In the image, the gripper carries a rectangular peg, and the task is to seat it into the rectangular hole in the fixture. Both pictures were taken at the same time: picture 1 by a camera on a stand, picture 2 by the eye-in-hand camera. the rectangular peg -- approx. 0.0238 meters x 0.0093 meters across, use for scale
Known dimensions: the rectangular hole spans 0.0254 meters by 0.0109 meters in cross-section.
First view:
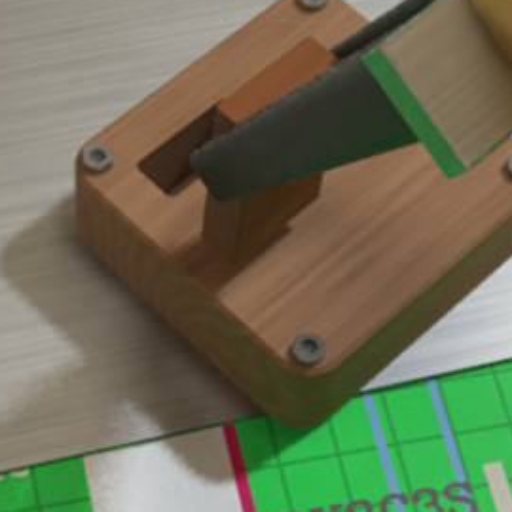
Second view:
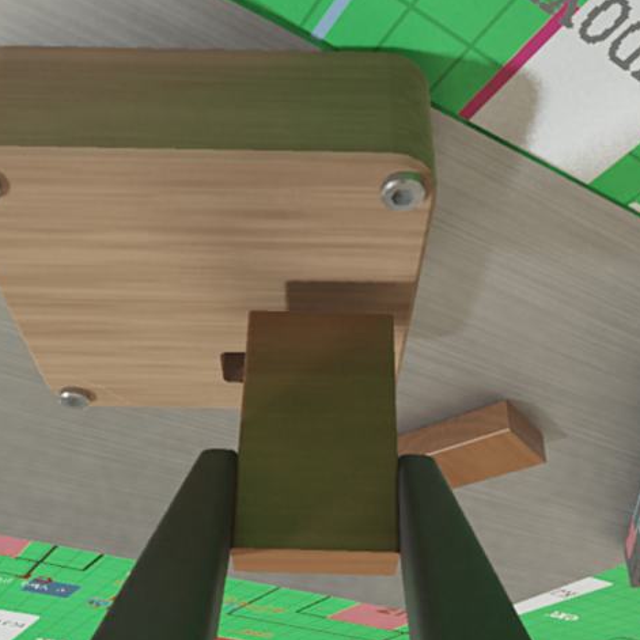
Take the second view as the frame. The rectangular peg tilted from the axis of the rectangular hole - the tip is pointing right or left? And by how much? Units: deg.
1 degree right
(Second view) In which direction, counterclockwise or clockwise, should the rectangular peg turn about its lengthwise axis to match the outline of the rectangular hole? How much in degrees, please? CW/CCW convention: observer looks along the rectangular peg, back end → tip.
0 degrees
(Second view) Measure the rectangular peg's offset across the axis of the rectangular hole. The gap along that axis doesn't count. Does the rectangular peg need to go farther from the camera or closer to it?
Farther from the camera, by 23.0 mm.
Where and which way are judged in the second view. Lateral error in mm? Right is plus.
6.2 mm
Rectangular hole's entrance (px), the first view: (198, 146)
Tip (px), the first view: (260, 215)
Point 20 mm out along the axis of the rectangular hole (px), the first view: (203, 87)
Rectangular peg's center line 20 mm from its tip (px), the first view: (270, 155)
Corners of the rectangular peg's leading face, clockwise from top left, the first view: (199, 234), (286, 166), (320, 195), (233, 266)
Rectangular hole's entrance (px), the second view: (286, 368)
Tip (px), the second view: (320, 329)
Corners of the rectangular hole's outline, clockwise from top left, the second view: (219, 351), (352, 353), (348, 384), (223, 382)
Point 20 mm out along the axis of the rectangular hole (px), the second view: (283, 458)
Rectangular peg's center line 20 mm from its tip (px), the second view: (318, 433)
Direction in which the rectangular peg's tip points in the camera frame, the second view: [0.03, -0.88, 0.47]
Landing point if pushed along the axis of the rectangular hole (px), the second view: (320, 294)
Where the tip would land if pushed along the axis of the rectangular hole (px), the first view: (258, 236)
